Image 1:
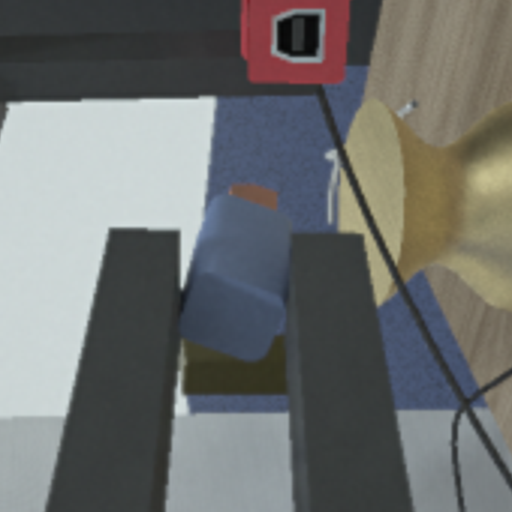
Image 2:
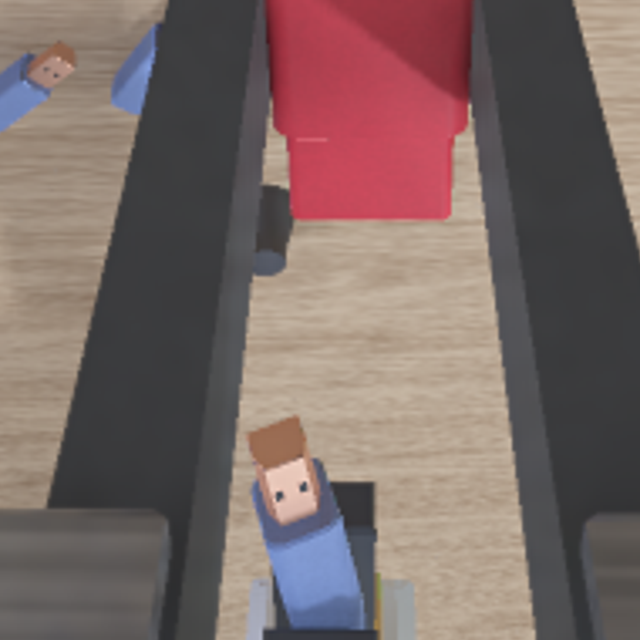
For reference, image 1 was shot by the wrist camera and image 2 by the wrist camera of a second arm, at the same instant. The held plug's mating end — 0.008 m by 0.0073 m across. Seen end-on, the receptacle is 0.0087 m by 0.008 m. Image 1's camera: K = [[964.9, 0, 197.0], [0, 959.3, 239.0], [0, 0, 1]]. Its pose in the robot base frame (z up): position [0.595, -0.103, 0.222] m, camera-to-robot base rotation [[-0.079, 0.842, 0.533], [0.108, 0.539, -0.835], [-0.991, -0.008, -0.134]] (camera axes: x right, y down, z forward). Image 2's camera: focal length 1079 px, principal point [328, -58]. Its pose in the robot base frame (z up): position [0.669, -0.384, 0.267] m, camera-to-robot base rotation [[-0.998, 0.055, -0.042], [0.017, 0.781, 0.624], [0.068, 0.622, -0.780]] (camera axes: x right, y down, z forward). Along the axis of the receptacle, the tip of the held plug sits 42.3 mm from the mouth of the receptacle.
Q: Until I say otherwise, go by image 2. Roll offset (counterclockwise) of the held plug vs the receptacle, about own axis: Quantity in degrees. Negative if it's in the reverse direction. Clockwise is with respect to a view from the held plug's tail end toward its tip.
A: -19

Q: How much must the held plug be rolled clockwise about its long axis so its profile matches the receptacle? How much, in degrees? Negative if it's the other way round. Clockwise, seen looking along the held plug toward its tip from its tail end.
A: -19

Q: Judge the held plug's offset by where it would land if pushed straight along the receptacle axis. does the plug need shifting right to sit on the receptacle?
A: yes

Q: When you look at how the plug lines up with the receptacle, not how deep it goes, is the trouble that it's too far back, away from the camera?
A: No

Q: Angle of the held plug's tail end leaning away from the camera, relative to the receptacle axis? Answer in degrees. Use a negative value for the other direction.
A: -4

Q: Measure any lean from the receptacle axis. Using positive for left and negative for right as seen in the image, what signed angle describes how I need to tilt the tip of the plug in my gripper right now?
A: -9°
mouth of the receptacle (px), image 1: [298, 35]
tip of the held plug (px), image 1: [248, 206]
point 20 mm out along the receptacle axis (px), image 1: [303, 76]
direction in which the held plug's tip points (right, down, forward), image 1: [0.10, -0.39, 0.91]
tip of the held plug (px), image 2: [277, 443]
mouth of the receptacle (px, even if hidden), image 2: [370, 167]
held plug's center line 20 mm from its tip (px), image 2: [304, 534]
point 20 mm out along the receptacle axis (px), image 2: [371, 278]
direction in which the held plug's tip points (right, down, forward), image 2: [-0.18, -0.88, -0.44]
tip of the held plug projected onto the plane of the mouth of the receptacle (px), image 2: [259, 219]
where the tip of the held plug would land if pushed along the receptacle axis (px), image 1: [248, 100]
